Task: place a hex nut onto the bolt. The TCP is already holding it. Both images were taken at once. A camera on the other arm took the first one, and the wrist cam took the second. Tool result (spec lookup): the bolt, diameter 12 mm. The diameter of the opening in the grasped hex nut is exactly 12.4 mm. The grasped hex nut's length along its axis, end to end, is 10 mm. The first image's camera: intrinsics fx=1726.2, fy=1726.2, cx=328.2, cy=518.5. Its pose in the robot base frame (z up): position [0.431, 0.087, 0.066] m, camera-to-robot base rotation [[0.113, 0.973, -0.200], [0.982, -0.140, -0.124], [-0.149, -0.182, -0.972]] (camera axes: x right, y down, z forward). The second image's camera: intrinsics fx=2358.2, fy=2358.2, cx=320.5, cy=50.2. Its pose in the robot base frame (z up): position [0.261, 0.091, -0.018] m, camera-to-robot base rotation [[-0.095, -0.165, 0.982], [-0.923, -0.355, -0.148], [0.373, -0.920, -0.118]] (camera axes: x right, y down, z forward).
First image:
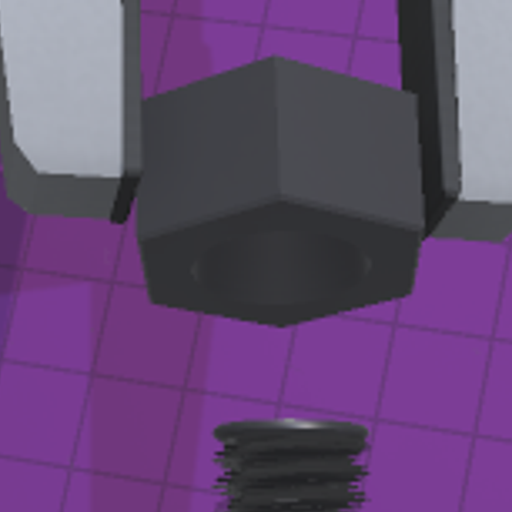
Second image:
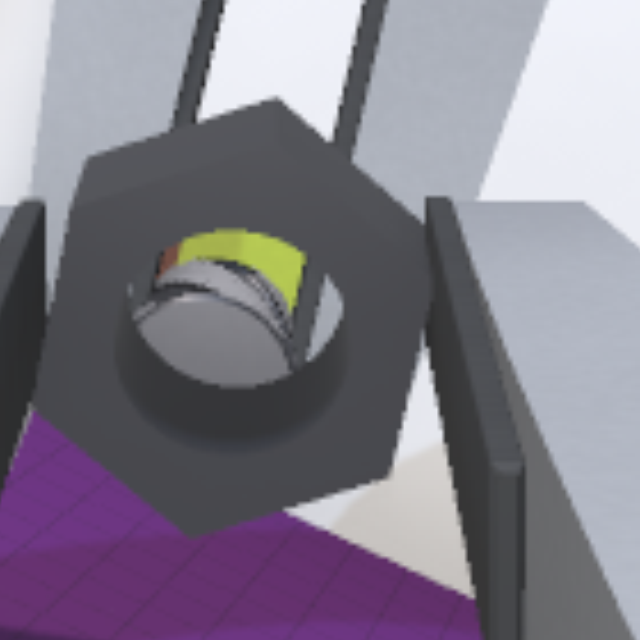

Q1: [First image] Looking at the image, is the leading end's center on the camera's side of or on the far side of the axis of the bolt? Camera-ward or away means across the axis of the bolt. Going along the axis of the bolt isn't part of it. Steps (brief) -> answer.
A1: Leading end at (281, 269), bolt at (291, 427)
Gap along the axis ≈ 10.2 mm
Pushed straight on, it lands at (281, 415)
Its miss has a component of 11.4 px towards the camera
Scale that way ≈ 1.49 px/mm
Offset = 11.4 / 1.49 = 7.7 mm
=> Camera's side

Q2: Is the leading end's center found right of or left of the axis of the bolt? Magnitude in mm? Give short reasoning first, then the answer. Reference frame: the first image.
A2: Leading end at (281, 269), bolt at (291, 427)
Gap along the axis ≈ 10.2 mm
Pushed straight on, it lands at (281, 415)
Its miss has a component of 10.0 px left
Scale that way ≈ 13.97 px/mm
Offset = 10.0 / 13.97 = 0.7 mm
=> 0.7 mm left

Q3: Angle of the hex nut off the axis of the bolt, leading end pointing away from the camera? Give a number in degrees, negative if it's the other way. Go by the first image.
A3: -13

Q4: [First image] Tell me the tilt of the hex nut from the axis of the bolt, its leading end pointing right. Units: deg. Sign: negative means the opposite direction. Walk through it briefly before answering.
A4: Leading end at (281, 269)
10 mm back along its center line: (275, 140)
If it were straight, that would be at (281, 127)
The difference has a component of 5.6 px left
At about 14.17 px/mm, that's 5.6 / 14.17 = 0.4 mm
Its back end leans asin(0.4 / 10) = 2° that way, so its leading end points right
=> 2
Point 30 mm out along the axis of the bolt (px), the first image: (291, 26)
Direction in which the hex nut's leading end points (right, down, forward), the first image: [0.05, 0.96, -0.27]
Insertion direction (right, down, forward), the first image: [0.00, 1.00, -0.05]
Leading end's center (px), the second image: (236, 282)
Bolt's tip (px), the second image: (201, 389)
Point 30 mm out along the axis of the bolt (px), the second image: (182, 474)
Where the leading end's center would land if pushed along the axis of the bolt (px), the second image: (239, 267)

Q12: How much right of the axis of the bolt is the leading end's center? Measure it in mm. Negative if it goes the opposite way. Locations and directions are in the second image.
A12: 2.3

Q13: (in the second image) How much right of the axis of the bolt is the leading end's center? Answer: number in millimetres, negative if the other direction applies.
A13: 2.3
